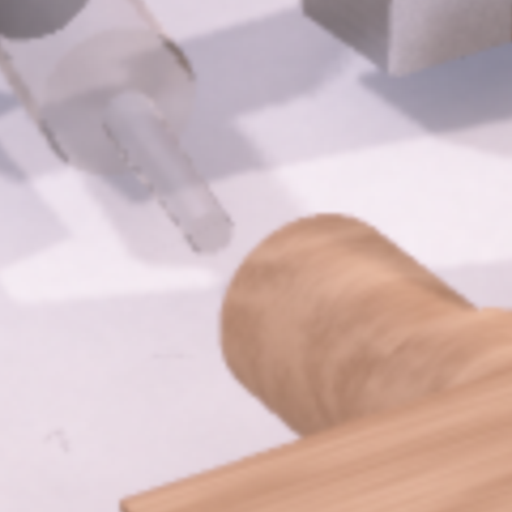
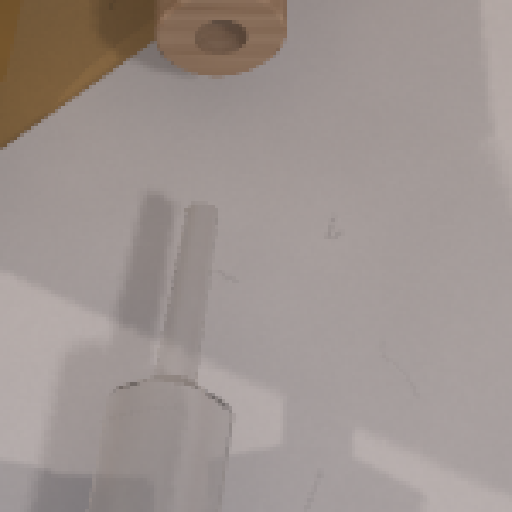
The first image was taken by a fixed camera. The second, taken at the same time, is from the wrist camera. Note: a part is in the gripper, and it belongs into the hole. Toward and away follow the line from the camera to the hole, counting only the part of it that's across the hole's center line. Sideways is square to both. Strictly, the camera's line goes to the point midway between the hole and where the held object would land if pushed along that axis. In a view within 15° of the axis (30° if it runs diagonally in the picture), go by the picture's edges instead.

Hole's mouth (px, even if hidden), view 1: (308, 307)
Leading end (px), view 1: (210, 233)
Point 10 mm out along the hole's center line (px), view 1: (247, 255)
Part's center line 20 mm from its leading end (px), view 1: (135, 126)
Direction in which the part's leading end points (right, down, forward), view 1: [0.31, 0.44, -0.84]
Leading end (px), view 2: (202, 212)
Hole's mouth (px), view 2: (220, 37)
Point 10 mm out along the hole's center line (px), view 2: (222, 110)
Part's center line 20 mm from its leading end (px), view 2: (177, 368)
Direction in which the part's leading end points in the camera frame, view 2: [0.17, -0.92, 0.35]
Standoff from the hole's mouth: 21.2 mm
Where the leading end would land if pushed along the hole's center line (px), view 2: (200, 56)
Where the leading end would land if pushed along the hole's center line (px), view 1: (337, 339)
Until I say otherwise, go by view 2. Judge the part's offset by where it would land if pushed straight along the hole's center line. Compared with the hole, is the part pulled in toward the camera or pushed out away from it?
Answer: Pushed out
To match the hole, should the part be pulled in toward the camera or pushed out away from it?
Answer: Pulled in
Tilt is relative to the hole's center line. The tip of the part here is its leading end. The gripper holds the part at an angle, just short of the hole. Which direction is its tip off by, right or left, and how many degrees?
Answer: Right, 9 degrees
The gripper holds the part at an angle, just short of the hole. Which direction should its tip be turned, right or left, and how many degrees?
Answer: Left, 9 degrees
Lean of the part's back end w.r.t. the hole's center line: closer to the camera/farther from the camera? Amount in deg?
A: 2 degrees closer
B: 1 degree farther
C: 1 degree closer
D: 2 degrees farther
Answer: A
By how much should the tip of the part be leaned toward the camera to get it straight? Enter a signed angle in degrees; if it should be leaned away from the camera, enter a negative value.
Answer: 2°
